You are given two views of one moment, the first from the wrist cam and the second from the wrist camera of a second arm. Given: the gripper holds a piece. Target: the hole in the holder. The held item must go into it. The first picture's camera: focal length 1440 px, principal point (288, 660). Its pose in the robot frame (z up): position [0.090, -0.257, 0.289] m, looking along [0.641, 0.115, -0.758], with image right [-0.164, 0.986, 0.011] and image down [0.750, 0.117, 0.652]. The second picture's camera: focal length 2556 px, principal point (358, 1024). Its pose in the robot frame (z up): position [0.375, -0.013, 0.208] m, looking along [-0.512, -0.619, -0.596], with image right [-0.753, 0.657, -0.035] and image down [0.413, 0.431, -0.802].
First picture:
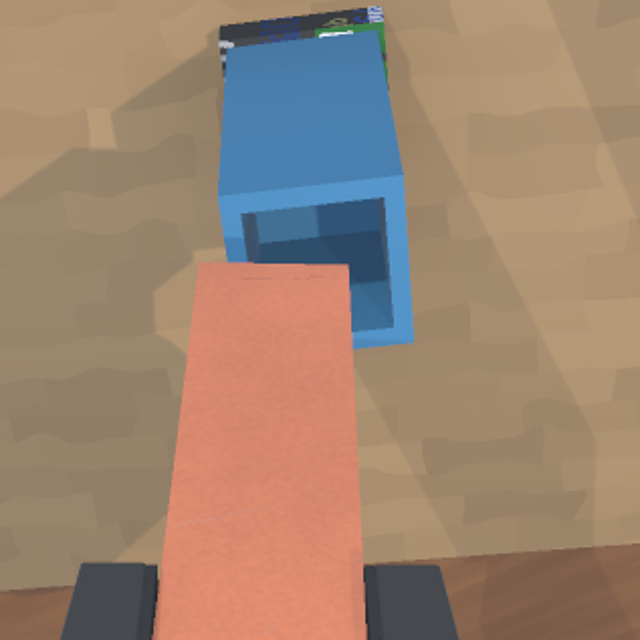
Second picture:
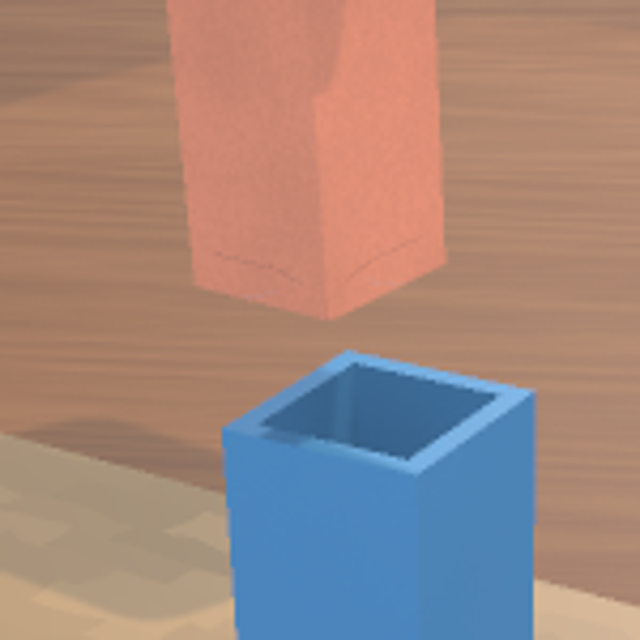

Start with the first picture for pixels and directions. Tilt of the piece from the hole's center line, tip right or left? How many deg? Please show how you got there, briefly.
Tip at (272, 330)
50 mm back along its center line: (265, 536)
If it were straight, that would be at (274, 531)
The difference has a component of 8.9 px left
At about 8.43 px/mm, that's 8.9 / 8.43 = 1.1 mm
Its back end leans asin(1.1 / 50) = 1° that way, so its tip points right
So: Right, 1 deg
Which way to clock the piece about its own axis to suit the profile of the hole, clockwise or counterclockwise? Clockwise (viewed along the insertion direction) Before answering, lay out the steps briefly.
Across its tip, its midline runs from (200, 329) to (345, 332)
Matched to the hole, that would run from (201, 337) to (345, 323)
So it's rolled about 7° clockwise
So: Counterclockwise
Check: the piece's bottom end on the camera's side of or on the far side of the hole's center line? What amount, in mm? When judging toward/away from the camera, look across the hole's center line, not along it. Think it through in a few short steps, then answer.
The first picture: tip at (272, 330), hole at (319, 272)
The second picture: tip at (320, 274), hole at (379, 409)
Let g be the gap along the axis, d the offset away from the first picture's camera, and s the offset to the right in the first picture
s ≈ -7.2 mm
In the first picture it looks 7.7 mm out along the axis: 0.43 g + 0.9 d + 0.03 s = 7.7
In the second picture it looks 15.7 mm out along the axis: 0.92 g - 0.31 d - 0.24 s = 15.7
Solving: g = 15.6 mm, d = 1.3 mm
So: Far side, 1.3 mm
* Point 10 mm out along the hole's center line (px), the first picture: (321, 302)
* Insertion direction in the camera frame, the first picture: [-0.01, -0.65, 0.76]
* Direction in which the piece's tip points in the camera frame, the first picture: [0.01, -0.66, 0.75]
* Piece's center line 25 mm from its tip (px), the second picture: (304, 56)
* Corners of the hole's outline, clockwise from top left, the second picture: (256, 424), (353, 362), (501, 395), (407, 460)
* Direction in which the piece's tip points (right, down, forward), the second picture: [0.06, 0.80, 0.59]
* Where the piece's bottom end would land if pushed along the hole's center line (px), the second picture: (325, 400)
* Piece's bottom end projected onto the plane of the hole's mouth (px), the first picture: (272, 282)
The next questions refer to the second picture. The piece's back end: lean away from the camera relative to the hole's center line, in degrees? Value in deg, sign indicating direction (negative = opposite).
0
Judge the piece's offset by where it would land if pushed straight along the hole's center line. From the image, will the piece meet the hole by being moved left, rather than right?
No
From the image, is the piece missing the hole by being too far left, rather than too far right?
Yes
